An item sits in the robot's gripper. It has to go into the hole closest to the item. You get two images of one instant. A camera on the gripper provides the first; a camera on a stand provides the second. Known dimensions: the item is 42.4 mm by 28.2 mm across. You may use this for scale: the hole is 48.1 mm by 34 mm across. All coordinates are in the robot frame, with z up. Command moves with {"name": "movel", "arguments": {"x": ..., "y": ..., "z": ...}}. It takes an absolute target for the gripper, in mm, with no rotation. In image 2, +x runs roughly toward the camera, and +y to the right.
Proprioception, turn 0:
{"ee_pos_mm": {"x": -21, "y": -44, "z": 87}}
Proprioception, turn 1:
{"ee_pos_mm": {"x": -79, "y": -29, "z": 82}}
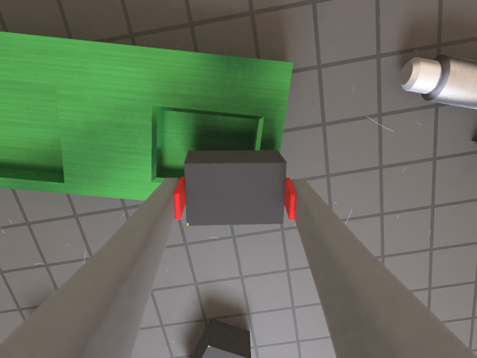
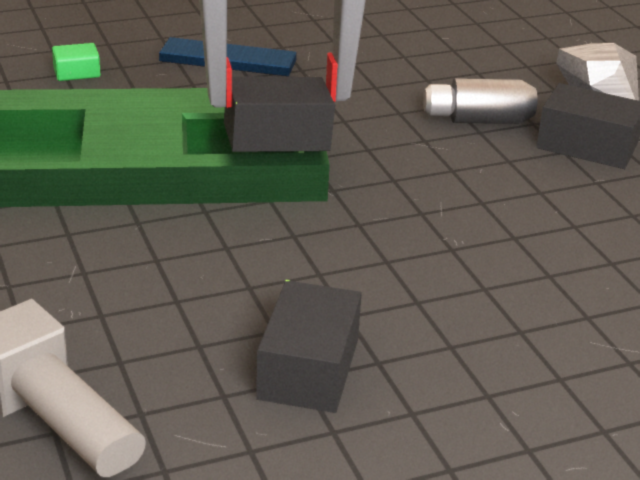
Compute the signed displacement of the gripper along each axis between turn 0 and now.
{"x": -58, "y": 15, "z": -5}
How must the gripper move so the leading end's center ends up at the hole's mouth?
{"name": "movel", "arguments": {"x": -91, "y": -43, "z": 78}}
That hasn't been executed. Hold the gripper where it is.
{"name": "movel", "arguments": {"x": -79, "y": -29, "z": 82}}
